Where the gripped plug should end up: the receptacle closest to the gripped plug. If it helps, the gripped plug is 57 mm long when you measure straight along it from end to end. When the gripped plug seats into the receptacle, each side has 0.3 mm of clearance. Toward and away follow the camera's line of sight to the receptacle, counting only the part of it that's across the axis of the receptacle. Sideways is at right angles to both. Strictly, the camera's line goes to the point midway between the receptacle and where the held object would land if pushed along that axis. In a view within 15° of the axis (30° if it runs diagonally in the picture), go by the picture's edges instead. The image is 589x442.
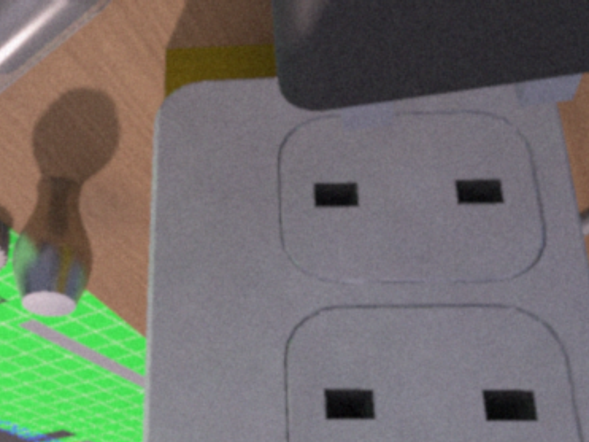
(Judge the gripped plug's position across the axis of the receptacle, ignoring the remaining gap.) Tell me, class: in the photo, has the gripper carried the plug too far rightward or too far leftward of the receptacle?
It has carried it too far rightward.
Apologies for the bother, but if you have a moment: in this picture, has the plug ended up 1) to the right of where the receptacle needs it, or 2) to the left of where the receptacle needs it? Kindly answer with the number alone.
1
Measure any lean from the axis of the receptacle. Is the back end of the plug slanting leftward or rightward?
It slants leftward.
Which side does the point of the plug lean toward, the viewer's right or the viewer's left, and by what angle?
The viewer's right, 7°
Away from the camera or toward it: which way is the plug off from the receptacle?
toward
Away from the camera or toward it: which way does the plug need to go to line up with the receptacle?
away
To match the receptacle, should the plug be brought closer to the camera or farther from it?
Farther
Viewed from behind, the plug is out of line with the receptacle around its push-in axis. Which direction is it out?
Counterclockwise
